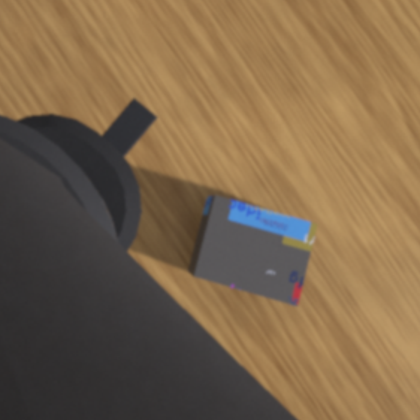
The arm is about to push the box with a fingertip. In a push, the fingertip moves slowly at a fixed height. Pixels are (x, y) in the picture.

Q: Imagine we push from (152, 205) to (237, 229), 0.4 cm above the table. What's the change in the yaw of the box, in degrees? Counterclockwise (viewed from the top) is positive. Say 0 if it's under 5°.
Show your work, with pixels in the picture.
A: In the picture, it goes mostly right.
The center of mass is at (250, 248). Projected to the push's height, it's at (246, 247).
The push's line passes above the center of mass.
Pushing right, above the center of mass, turns it clockwise.
Answer: -24
